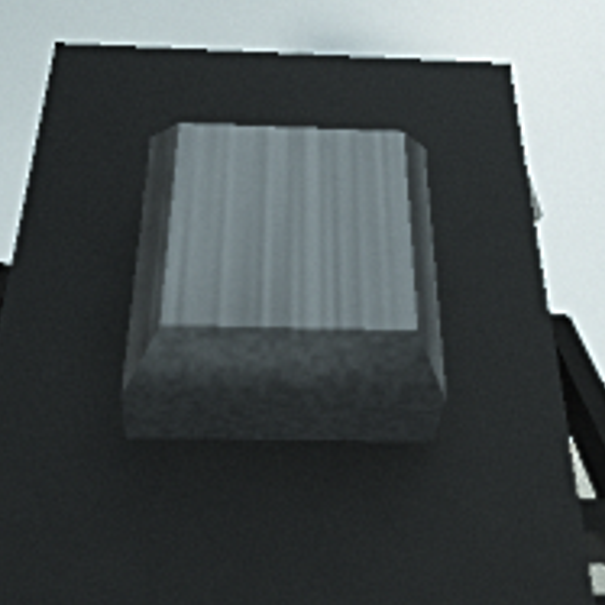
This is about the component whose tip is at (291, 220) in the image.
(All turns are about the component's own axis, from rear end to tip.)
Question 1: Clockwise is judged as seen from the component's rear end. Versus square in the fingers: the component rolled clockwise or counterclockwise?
Clockwise
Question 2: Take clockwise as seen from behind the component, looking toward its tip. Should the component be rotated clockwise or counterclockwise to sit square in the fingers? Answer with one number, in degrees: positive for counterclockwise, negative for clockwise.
4.4
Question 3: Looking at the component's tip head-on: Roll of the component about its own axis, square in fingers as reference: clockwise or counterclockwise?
Counterclockwise
